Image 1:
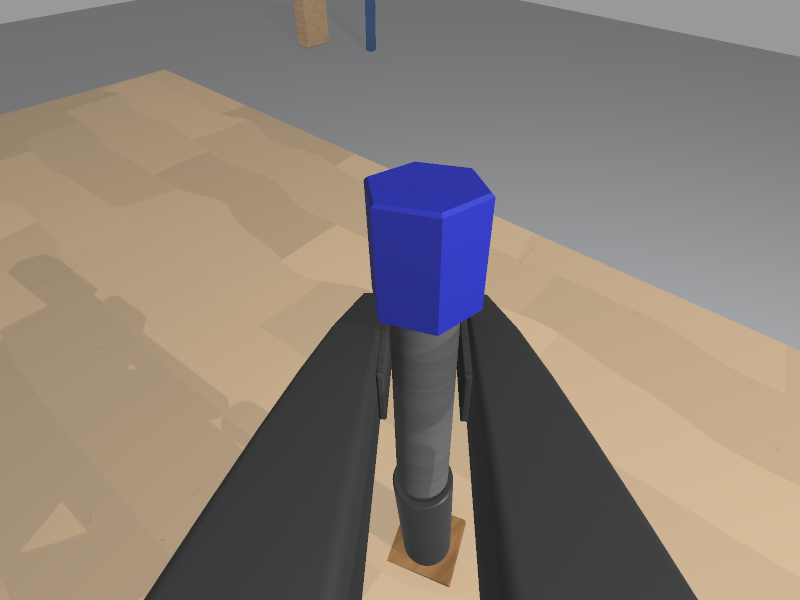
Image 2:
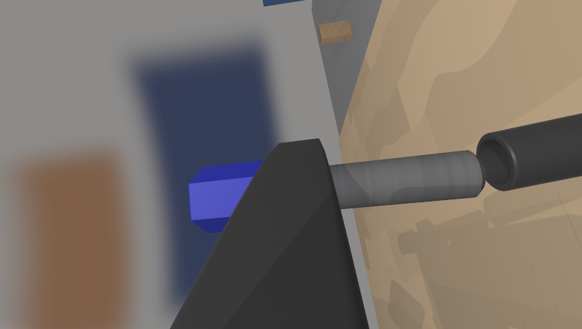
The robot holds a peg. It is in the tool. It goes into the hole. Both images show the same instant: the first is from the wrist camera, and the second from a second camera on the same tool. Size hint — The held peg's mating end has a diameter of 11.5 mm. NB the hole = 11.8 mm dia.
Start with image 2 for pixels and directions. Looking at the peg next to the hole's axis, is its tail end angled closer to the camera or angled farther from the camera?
farther
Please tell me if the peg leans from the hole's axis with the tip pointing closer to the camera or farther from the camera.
closer
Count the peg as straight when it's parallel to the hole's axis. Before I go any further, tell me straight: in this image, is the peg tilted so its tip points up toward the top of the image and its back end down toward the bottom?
No
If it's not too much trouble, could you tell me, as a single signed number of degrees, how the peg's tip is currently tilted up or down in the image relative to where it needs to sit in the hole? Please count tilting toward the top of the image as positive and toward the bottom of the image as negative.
-6°
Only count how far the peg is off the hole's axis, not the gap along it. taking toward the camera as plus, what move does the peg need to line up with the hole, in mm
-1.9 mm
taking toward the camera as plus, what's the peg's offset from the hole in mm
+1.9 mm
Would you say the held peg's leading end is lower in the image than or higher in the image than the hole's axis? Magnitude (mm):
lower, 1.7 mm
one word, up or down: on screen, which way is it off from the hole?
down
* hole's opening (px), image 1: (422, 477)
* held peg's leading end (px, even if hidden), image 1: (422, 477)
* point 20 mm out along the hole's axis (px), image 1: (420, 436)
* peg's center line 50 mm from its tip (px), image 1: (424, 304)
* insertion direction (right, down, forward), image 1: [0.06, 0.71, 0.70]
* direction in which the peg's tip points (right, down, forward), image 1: [0.02, 0.79, 0.61]
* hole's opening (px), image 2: (493, 162)
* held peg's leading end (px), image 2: (476, 173)
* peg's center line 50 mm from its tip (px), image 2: (272, 193)
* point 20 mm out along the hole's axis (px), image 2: (411, 179)
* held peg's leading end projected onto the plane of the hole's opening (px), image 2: (500, 168)
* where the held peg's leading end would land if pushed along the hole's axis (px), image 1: (423, 488)
